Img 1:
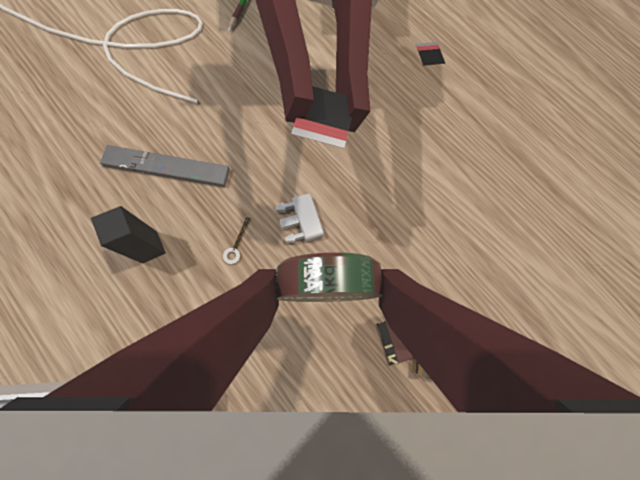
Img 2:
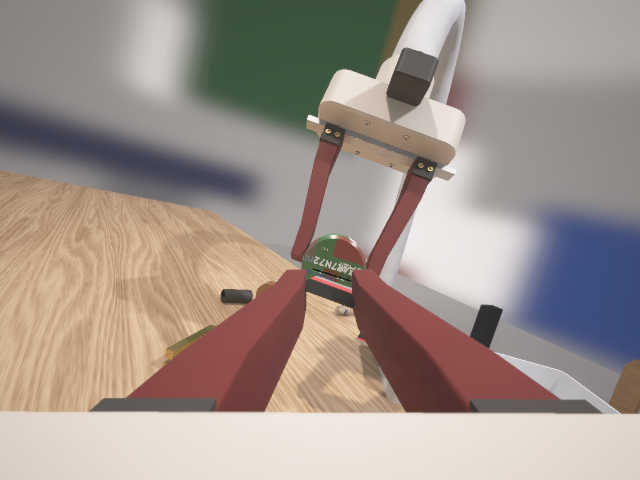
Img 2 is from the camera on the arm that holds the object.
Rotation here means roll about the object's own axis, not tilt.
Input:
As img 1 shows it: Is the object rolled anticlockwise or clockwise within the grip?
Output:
anticlockwise
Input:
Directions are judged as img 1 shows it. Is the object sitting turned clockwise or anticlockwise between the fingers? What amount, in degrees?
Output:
16 degrees anticlockwise
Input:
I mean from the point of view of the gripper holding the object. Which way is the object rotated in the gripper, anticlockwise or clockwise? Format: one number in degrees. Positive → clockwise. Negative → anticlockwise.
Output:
16
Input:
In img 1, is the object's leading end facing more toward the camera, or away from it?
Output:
toward
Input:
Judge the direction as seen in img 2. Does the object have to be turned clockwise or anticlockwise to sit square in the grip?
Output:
anticlockwise
